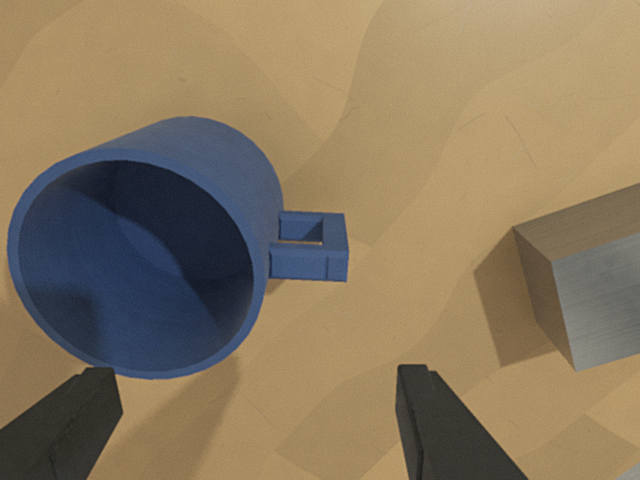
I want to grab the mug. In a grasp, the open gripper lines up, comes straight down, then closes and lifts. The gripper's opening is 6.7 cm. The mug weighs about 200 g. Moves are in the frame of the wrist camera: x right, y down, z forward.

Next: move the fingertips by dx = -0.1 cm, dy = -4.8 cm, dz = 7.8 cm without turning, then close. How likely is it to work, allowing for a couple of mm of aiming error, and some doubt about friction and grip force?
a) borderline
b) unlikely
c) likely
c
